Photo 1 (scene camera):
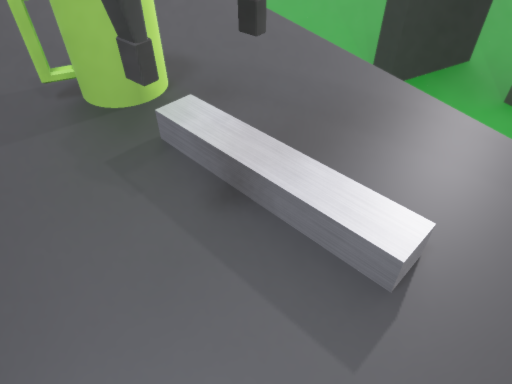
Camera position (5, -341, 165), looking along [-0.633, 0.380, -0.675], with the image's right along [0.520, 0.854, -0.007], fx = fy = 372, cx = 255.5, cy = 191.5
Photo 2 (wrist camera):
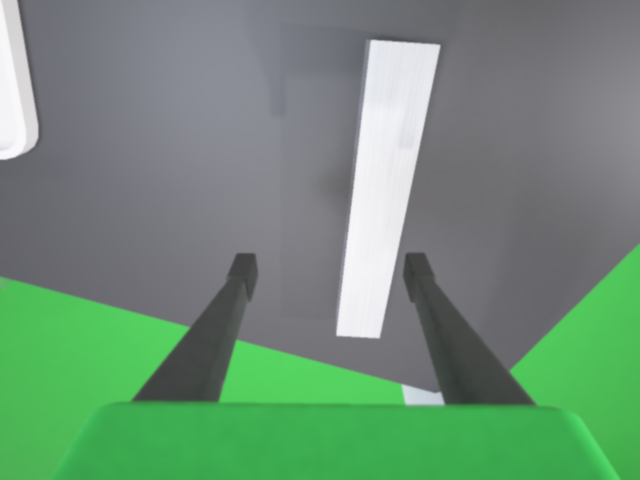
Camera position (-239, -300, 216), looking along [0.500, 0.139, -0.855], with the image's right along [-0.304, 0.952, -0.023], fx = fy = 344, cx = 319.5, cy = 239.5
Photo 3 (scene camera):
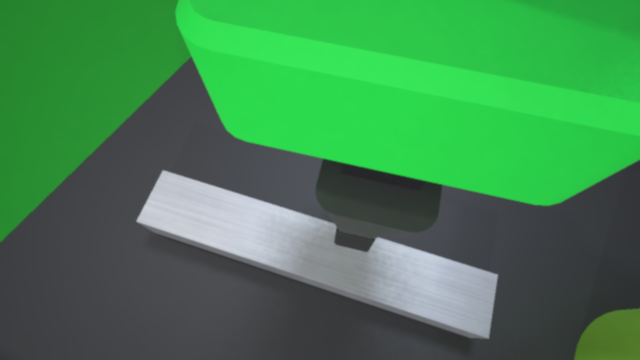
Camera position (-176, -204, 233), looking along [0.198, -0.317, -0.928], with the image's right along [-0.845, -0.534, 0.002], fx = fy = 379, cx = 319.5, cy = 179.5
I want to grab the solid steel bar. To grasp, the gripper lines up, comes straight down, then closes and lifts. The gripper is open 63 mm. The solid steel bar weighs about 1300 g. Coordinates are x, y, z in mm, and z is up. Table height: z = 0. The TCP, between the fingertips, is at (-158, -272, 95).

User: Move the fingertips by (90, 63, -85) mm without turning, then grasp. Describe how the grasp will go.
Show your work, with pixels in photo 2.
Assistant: Open fingertips: (329, 311) and (408, 311)
Their height above the table: 10 mm
Way in: clear.
The fingers overlap it by 15 mm from their tips.
Width at the pads: 33 mm
Once gripped, the pads press on it head-on.
Weight: about 1300 g
Center of mass: (373, 215), 88 mm horizontally from the middle of where it's gripped
That's more twist than the pads can resist.
Answer: It swings in the fingers, since they grip too far from its center of mass.
